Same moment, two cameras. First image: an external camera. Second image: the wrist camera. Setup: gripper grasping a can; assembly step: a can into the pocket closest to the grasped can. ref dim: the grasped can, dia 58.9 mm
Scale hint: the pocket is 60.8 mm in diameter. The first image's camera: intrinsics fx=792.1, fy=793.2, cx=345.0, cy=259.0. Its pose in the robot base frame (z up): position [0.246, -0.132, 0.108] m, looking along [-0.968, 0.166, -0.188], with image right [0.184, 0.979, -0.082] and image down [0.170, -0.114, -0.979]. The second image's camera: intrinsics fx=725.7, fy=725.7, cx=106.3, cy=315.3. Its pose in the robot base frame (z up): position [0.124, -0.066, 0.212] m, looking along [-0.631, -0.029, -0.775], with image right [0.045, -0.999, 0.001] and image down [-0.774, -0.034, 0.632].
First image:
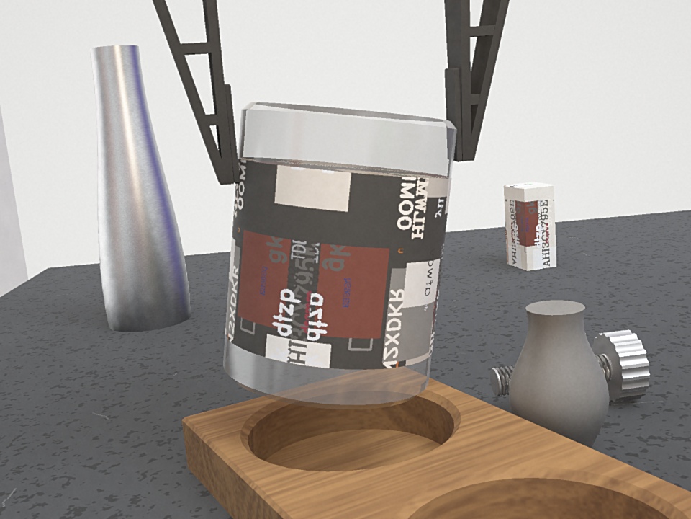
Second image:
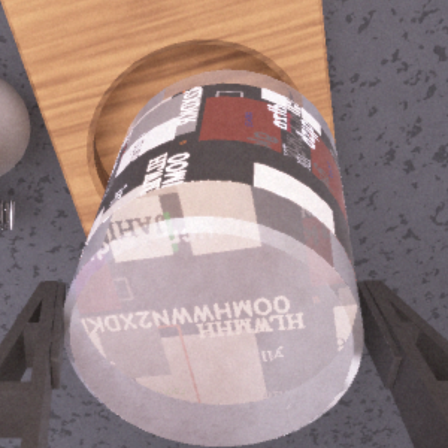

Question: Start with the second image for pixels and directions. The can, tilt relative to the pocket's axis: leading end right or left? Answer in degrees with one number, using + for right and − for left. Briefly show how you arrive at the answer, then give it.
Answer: Leading end at [225, 173]
50 mm back along its center line: [214, 278]
If it were straight, that would be at [254, 281]
The difference has a component of 38.5 px left
At about 4.58 px/mm, that's 38.5 / 4.58 = 8.4 mm
Its tail end leans asin(8.4 / 50) = 10° that way, so its leading end points right
Final answer: 10
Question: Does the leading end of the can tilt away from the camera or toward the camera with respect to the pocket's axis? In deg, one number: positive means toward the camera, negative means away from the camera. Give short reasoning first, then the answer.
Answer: Leading end at [225, 173]
50 mm back along its center line: [214, 278]
If it were straight, that would be at [254, 281]
The difference has a component of 10.2 px toward the camera
At about 3.57 px/mm, that's 10.2 / 3.57 = 2.9 mm
Its tail end leans asin(2.9 / 50) = 3° that way, so its leading end points away from the camera
Final answer: -3
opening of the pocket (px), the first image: [350, 421]
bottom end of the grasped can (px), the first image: [325, 376]
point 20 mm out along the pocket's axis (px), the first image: [344, 356]
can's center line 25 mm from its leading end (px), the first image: [333, 291]
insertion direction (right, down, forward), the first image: [0.08, 0.98, 0.19]
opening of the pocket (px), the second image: [197, 151]
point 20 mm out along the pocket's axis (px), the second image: [204, 185]
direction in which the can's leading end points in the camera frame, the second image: [0.18, -0.62, 0.77]
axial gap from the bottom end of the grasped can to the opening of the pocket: 15.3 mm
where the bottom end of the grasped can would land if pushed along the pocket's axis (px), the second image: [218, 147]
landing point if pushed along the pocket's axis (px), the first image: [330, 426]
